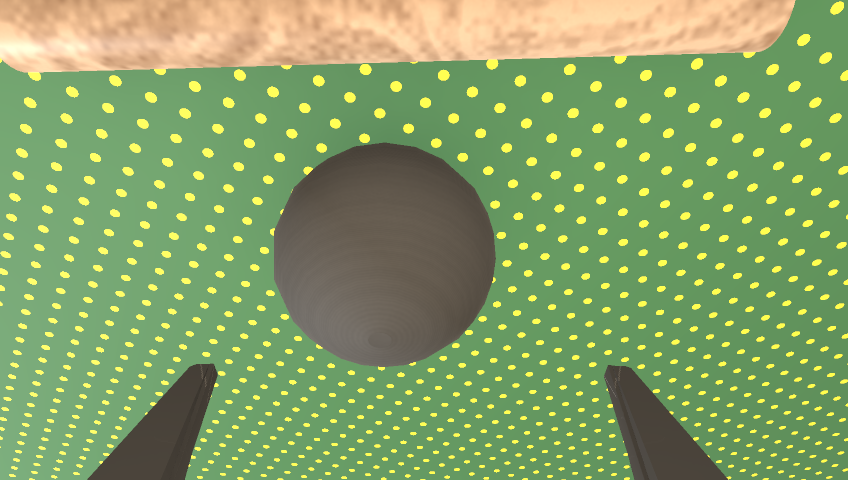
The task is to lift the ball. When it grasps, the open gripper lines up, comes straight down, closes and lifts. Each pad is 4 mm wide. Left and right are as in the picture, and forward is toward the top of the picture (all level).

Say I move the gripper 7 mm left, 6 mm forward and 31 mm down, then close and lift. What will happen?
It's held firmly, and lifts cleanly.
